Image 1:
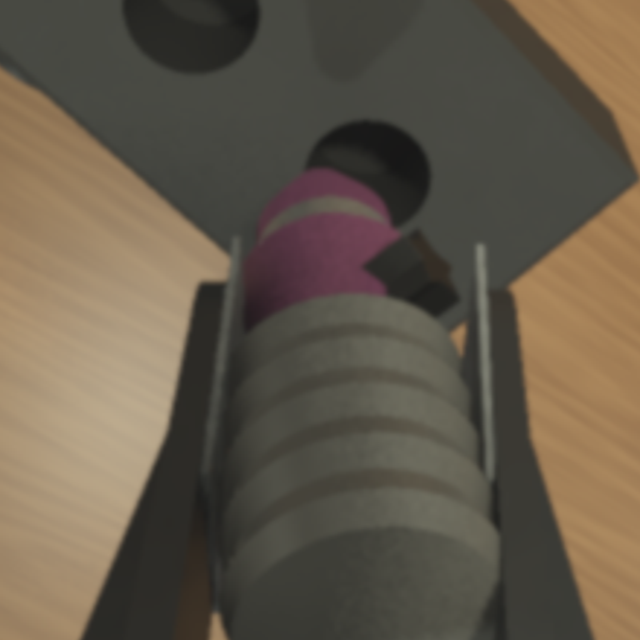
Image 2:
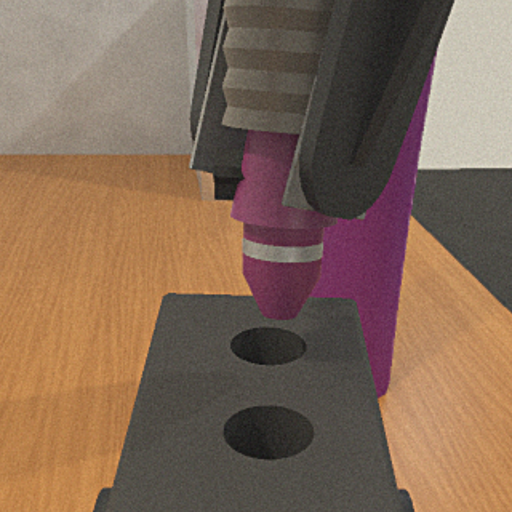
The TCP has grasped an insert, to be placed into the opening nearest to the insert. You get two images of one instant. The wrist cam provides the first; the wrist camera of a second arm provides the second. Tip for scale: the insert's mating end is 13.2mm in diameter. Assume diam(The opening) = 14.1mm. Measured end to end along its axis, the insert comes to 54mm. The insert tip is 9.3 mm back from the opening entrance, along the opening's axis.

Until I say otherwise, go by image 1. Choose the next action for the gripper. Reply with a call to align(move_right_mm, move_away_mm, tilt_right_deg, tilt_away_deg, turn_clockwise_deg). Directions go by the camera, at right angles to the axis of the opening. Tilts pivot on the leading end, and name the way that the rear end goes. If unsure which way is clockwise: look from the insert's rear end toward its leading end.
align(5.1, 2.5, -6, -8, 0)
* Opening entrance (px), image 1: (367, 178)
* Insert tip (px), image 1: (319, 192)
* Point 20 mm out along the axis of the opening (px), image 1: (366, 266)
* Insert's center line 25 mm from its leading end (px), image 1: (338, 351)
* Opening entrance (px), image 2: (268, 345)
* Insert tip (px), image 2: (279, 314)
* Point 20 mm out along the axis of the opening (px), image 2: (271, 243)
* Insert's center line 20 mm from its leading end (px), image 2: (285, 195)
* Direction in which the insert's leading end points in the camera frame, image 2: [-0.07, 0.91, 0.41]
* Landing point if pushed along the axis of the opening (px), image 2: (277, 360)
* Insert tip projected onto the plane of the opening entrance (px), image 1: (322, 155)
